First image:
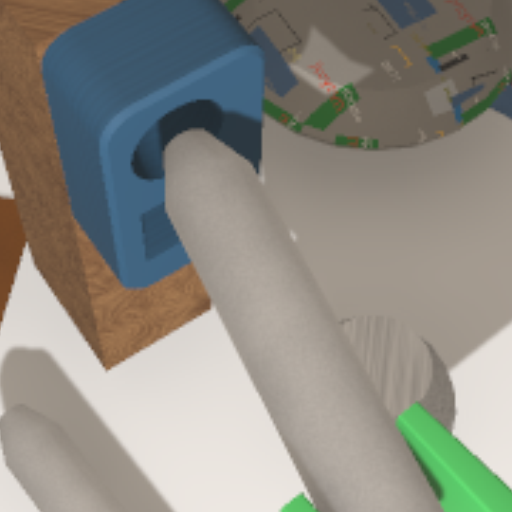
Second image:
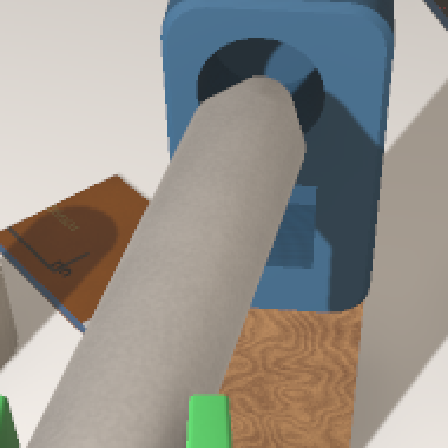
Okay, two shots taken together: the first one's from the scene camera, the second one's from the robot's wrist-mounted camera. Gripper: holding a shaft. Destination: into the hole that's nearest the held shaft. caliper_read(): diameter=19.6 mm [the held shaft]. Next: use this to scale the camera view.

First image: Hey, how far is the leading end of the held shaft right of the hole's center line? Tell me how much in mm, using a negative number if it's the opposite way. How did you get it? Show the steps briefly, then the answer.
Tip at x=186, y=145, hole at x=177, y=140
Gap along the axis ≈ 1.9 mm
Pushed straight in, it lands at x=181, y=139
Its miss has a component of 3.8 px right
Scale that way ≈ 4.9 px/mm
Offset = 3.8 / 4.9 = 0.8 mm
=> 0.8
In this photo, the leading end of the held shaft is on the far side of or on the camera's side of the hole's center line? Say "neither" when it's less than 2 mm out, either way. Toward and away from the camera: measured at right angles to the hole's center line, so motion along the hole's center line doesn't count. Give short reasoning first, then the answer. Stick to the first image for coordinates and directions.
The first image: tip at x=186, y=145, hole at x=177, y=140
The second image: tip at x=264, y=101, hole at x=260, y=94
Let g be the gap along the axis, d the offset away from the first image's camera, and s the offset to the right in the first image
s ≈ 0.8 mm
In the first image it looks 1.8 mm out along the axis: 0.87 g + 0.5 d = 1.8
In the second image it looks 0.9 mm across the axis (right is positive): 0.44 d + 0.9 s = 0.9
Solving: g = 1.8 mm, d = 0.4 mm
=> neither
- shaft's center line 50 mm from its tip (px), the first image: x=293, y=347
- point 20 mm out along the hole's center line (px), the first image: x=232, y=210
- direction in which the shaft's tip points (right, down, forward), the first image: [-0.41, -0.81, 0.42]
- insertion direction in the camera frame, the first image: [-0.55, -0.74, 0.38]
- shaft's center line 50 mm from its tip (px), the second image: x=178, y=300
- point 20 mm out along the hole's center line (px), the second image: x=249, y=165
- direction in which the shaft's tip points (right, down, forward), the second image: [0.25, -0.69, 0.68]
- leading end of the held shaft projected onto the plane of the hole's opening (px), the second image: x=265, y=95
